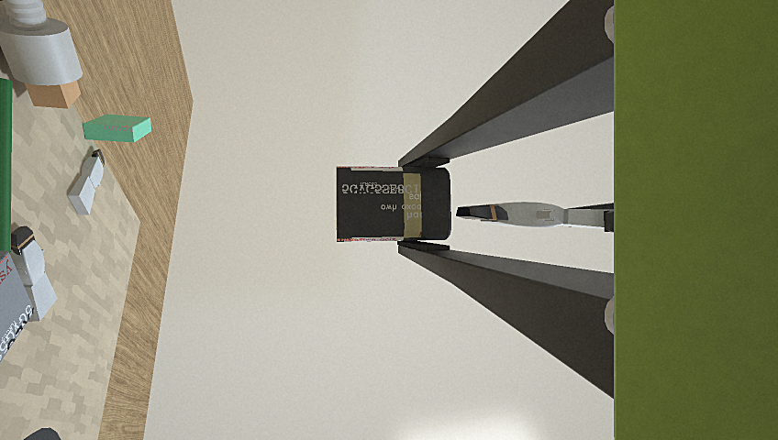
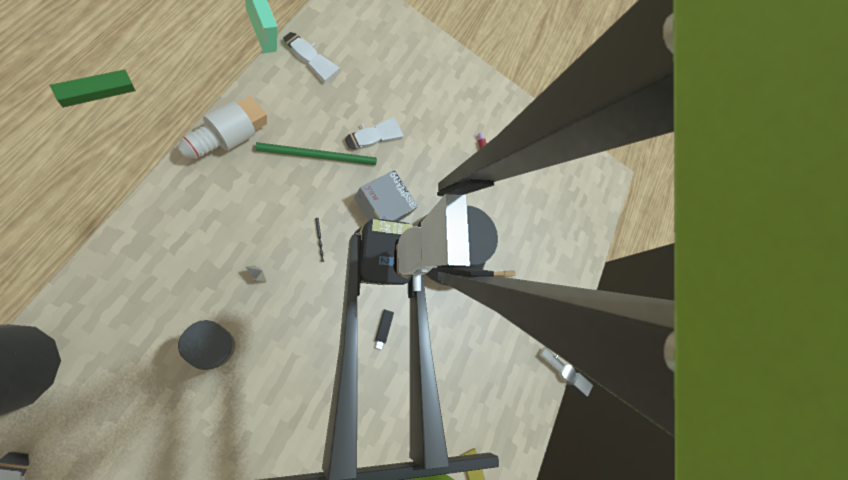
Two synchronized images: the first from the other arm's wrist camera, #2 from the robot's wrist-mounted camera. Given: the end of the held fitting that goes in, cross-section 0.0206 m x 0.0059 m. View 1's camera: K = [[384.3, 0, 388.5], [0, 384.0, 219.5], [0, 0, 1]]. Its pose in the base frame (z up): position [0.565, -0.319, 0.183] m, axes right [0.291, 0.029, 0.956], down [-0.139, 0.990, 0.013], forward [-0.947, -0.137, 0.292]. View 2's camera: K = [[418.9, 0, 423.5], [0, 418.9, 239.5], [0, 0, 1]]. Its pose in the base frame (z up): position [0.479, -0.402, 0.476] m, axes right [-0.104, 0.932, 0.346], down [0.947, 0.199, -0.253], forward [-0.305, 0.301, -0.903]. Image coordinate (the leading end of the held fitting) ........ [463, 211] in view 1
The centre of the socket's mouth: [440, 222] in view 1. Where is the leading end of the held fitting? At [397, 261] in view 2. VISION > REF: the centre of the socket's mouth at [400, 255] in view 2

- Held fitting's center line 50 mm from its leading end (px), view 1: [563, 217]
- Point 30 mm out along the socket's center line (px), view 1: [506, 221]
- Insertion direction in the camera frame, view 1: [-0.99, 0.01, -0.14]
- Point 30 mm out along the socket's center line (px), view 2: [417, 251]
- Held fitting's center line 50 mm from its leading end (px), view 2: [433, 241]
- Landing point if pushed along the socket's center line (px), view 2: [393, 262]
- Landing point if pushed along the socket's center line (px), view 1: [443, 211]

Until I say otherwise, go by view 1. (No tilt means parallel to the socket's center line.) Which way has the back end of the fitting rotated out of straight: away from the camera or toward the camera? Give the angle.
Away from the camera, 7°

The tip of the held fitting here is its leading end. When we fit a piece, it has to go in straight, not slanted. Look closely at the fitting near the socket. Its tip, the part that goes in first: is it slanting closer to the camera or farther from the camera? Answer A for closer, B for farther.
A

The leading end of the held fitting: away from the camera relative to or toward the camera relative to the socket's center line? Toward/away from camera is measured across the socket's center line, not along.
Toward

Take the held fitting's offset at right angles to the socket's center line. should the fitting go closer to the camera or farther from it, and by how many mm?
farther from the camera, 4.2 mm

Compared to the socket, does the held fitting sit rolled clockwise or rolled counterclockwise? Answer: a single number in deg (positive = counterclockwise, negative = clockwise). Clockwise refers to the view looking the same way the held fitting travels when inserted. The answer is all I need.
+4

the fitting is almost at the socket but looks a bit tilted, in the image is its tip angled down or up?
its tip is angled up.

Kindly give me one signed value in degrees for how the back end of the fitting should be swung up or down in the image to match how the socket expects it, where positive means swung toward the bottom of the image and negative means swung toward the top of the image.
-3°

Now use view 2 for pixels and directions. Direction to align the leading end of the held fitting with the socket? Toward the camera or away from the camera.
Away

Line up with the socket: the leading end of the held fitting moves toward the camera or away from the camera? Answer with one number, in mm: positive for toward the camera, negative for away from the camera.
-5.4
